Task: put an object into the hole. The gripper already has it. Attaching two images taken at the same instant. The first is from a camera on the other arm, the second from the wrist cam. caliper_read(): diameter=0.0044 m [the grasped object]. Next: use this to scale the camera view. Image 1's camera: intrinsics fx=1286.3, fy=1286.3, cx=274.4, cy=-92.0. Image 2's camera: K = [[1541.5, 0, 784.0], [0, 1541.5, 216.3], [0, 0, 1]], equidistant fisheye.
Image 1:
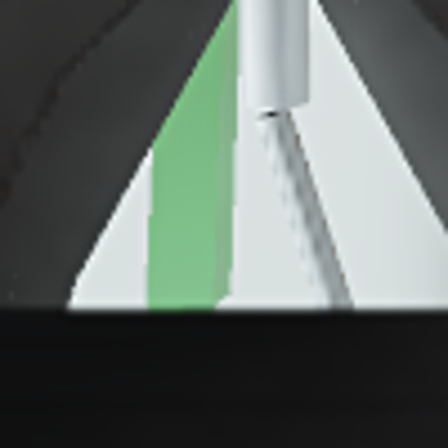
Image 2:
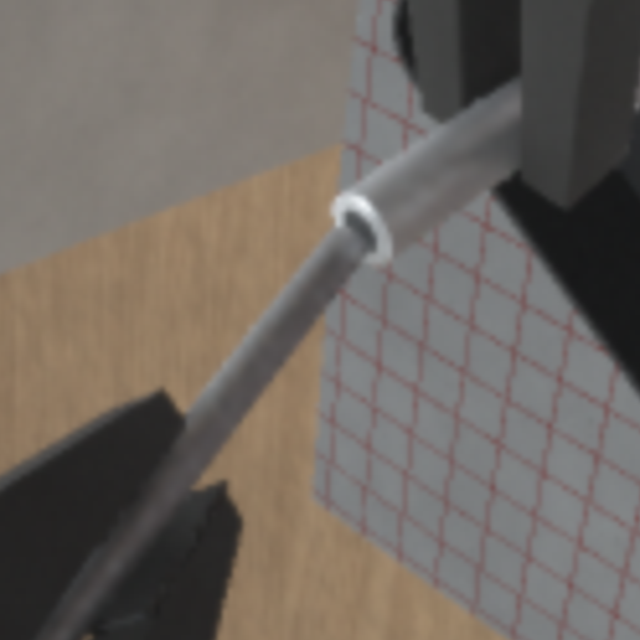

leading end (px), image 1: (272, 113)
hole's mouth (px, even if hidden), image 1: (275, 103)
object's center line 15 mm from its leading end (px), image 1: (311, 233)
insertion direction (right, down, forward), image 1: [0.00, -1.00, -0.07]
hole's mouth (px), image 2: (359, 231)
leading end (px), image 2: (347, 244)
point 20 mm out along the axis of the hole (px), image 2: (207, 340)
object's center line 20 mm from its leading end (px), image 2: (246, 375)
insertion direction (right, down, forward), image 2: [0.55, -0.49, 0.68]
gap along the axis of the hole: 1.4 mm
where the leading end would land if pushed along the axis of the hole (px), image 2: (357, 237)
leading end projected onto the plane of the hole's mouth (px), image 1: (272, 101)
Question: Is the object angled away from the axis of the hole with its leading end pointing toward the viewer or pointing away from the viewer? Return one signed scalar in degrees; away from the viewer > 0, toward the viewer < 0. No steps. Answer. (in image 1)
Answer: 4
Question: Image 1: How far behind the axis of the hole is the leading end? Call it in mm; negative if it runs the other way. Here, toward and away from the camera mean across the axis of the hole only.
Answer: 1.0
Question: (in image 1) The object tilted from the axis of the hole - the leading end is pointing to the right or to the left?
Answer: left
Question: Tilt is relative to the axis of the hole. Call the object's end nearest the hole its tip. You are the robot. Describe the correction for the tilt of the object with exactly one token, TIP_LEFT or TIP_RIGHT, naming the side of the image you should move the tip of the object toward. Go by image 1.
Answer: TIP_RIGHT
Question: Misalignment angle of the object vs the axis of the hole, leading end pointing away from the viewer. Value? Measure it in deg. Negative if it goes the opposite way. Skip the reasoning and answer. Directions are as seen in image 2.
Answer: 14
